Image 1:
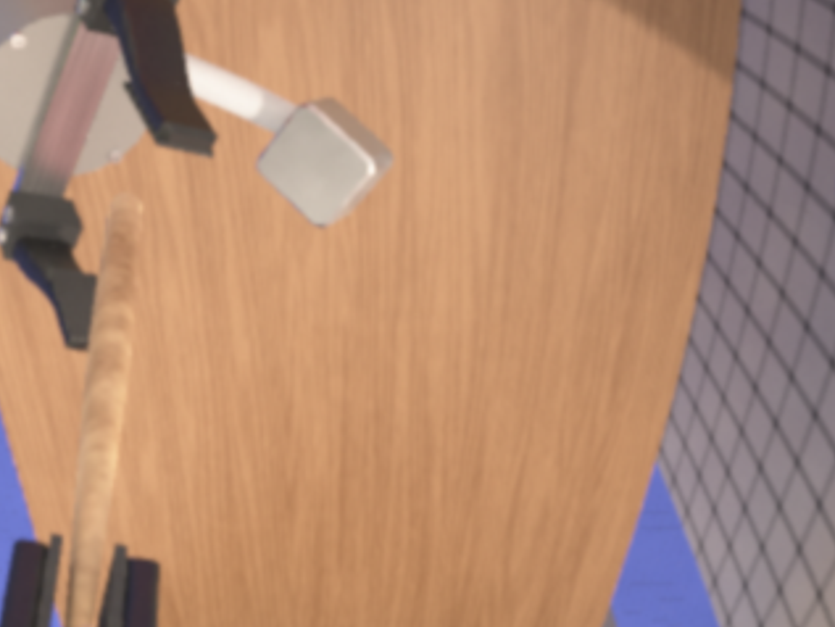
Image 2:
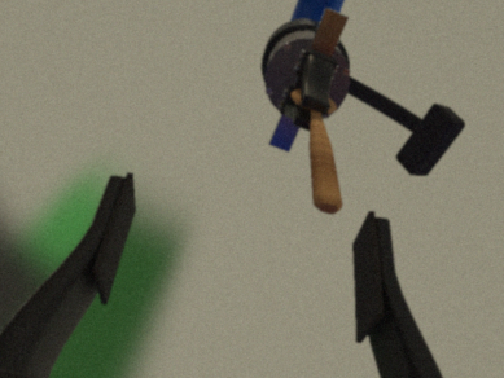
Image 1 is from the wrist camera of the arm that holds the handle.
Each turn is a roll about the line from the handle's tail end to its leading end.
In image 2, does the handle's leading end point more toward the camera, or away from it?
toward

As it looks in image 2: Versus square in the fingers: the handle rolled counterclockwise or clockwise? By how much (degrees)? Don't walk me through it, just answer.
7.8° counterclockwise

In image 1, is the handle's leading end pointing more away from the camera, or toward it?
away

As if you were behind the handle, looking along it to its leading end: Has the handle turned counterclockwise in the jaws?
no

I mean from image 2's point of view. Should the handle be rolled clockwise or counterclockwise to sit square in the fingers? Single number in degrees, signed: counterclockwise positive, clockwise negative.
-7.8
